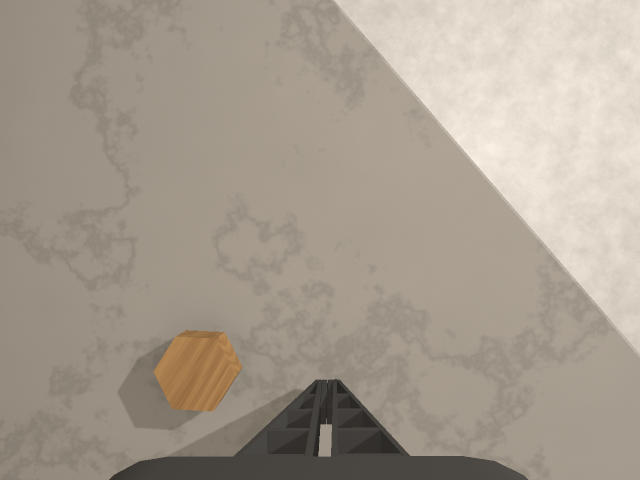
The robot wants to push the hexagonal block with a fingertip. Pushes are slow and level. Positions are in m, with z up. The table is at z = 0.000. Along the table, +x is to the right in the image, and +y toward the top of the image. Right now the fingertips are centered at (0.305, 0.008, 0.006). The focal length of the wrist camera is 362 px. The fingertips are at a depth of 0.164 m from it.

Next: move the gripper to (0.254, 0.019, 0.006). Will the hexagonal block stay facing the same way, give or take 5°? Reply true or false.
false

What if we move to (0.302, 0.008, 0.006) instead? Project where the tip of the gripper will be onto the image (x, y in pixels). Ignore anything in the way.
(320, 387)

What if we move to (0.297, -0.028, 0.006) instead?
(309, 466)

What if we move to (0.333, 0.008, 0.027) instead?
(398, 410)

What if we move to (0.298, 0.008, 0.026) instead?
(310, 408)
